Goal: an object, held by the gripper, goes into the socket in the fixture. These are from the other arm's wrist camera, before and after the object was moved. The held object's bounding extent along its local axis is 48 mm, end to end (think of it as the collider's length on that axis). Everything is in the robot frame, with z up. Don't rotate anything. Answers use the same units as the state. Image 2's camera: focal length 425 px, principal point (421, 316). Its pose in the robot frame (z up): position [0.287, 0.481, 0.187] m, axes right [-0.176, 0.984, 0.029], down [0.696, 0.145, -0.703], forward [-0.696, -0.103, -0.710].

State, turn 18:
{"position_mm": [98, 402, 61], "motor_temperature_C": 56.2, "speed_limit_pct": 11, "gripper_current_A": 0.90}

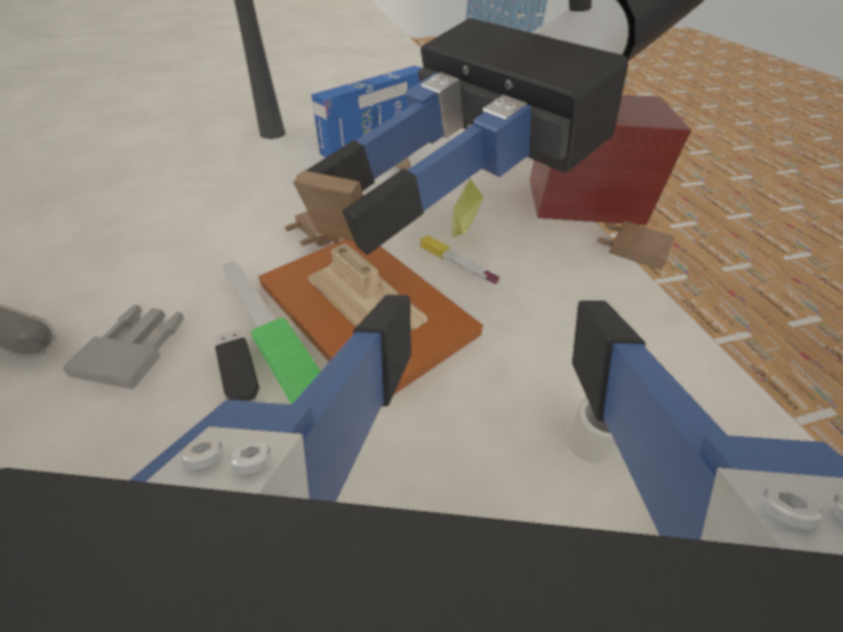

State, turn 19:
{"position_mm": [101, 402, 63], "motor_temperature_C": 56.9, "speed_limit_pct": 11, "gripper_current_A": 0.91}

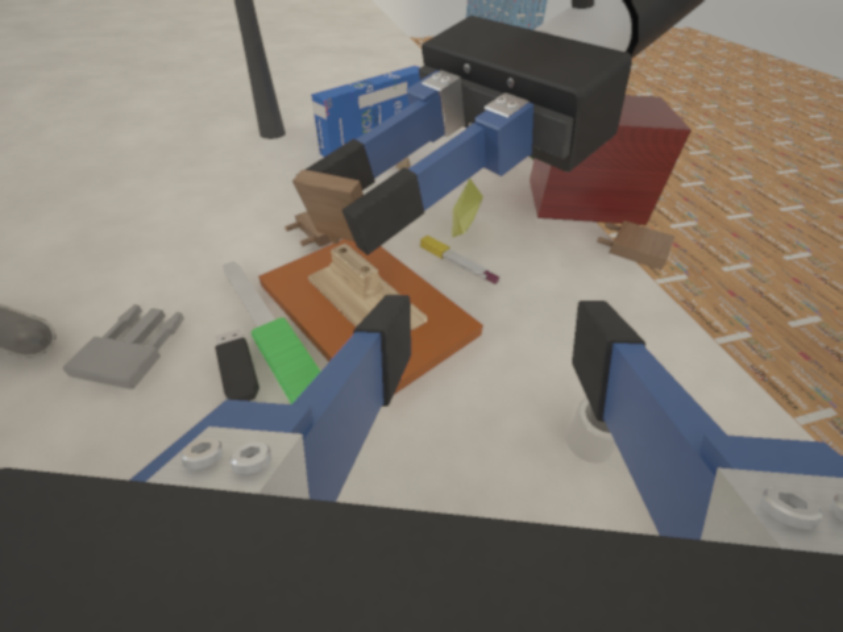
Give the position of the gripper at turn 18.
[98, 402, 61]
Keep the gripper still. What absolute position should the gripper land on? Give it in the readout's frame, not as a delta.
[101, 402, 63]
